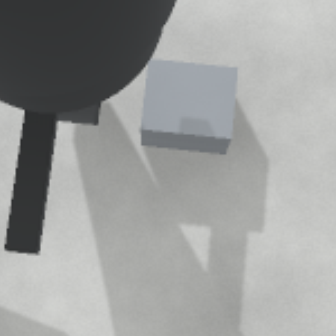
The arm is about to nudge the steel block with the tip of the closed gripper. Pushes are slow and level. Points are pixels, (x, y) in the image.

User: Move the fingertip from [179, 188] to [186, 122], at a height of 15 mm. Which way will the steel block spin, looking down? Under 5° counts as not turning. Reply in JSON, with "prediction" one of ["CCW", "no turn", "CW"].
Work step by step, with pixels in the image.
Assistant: In the image, it goes mostly up.
The center of mass is at [188, 108].
The push's line passes through the center of mass.
Pushing up, through the center of mass, slides it with almost no turn.
Answer: {"prediction": "no turn"}
